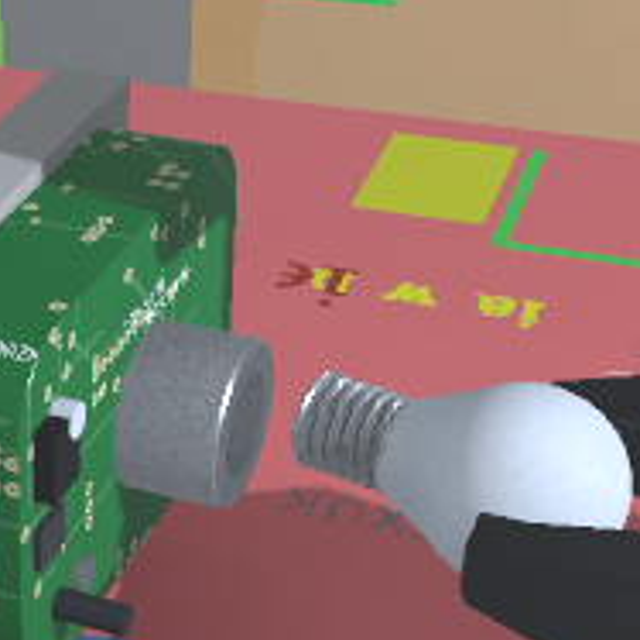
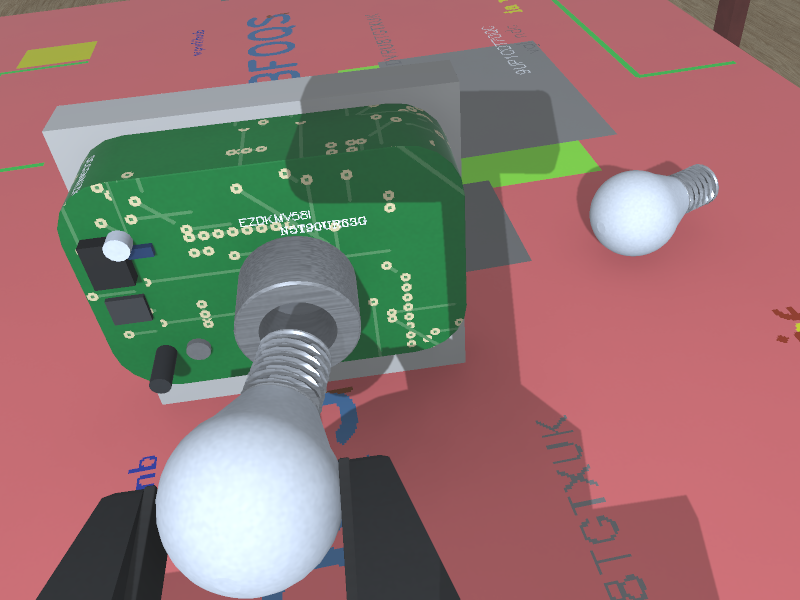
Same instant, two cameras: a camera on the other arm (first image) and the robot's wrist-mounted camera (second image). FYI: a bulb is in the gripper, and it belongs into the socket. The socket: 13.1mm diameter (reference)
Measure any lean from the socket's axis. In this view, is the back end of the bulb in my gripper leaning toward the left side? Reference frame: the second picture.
Yes
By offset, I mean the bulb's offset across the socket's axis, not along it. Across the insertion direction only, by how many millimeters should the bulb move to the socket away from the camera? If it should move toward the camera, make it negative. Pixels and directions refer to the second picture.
+3.0 mm
